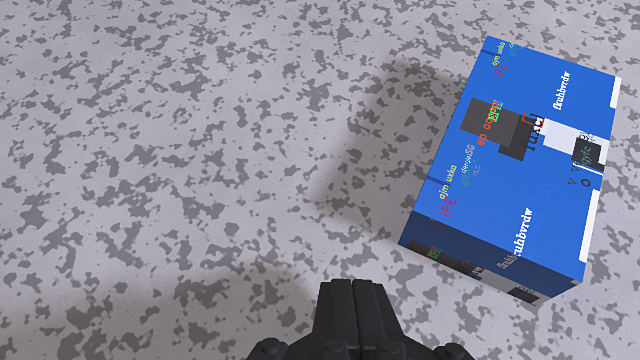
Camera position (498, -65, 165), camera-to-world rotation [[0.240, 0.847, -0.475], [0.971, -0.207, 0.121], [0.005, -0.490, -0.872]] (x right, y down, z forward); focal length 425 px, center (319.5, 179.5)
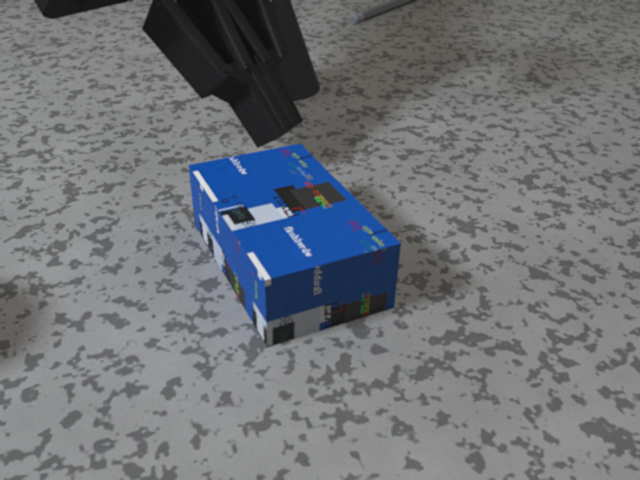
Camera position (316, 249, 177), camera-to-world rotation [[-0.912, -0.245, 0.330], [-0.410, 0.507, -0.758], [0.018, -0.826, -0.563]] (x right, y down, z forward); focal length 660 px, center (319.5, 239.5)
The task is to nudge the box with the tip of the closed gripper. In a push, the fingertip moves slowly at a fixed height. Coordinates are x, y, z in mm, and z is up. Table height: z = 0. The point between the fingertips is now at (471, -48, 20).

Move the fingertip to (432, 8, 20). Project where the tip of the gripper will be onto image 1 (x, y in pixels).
(459, 179)

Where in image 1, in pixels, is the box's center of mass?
(509, 160)

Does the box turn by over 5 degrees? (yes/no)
yes
